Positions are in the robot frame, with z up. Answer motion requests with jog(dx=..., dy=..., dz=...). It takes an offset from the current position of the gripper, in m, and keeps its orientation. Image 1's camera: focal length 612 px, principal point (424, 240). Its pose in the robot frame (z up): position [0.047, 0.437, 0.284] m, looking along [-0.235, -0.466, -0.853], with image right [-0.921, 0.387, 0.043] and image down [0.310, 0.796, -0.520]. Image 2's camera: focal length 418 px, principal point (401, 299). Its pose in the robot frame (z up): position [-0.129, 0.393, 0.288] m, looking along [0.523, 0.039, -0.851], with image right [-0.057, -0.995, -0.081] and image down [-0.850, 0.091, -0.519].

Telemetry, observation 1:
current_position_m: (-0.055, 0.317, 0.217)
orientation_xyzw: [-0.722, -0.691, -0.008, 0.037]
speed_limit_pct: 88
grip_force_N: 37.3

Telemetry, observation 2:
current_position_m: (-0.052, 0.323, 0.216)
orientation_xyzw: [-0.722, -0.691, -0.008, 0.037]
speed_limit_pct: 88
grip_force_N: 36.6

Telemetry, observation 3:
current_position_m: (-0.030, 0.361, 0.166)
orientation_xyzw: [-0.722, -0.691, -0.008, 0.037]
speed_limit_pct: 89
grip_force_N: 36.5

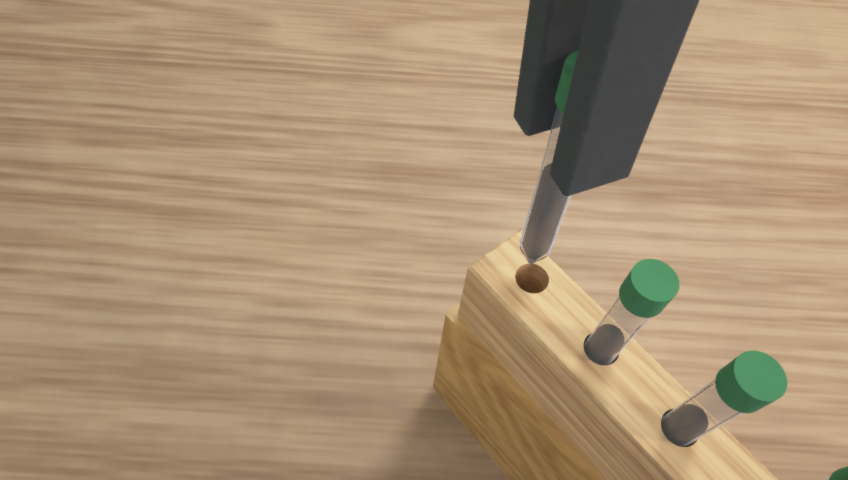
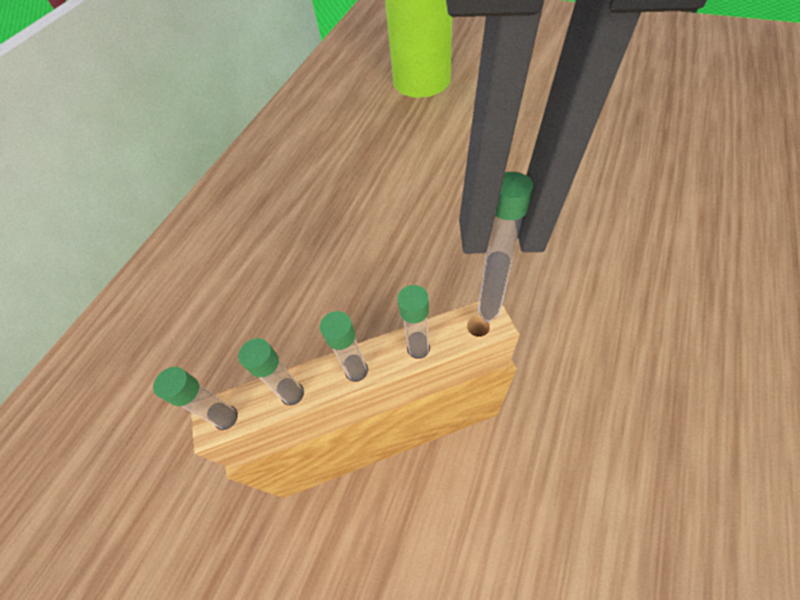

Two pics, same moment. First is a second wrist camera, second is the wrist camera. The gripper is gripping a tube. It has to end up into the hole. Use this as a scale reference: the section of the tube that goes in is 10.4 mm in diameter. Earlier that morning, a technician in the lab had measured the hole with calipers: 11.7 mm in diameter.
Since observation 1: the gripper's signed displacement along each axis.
(0.025, 0.044, -0.051)
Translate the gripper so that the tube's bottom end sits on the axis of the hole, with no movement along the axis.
jog(dx=0.000, dy=0.004, dz=0.000)
